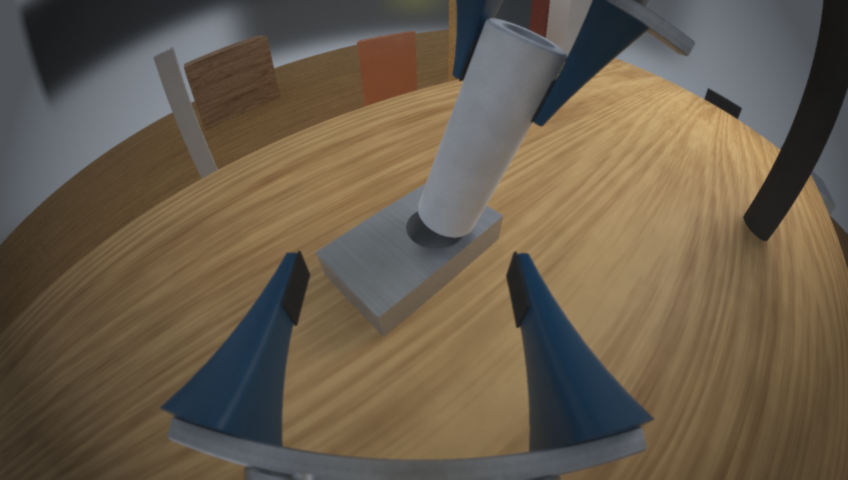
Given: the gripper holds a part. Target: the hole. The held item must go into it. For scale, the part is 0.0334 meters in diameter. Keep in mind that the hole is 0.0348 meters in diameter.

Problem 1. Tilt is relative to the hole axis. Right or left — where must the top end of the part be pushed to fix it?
It must be pushed to the left.
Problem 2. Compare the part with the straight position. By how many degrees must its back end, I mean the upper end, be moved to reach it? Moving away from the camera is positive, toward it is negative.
+4°
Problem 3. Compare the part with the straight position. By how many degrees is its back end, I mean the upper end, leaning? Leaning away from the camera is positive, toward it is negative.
-4°
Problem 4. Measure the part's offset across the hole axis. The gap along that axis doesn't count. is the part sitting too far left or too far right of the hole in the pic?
too far right
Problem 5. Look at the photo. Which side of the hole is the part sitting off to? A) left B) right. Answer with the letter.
B
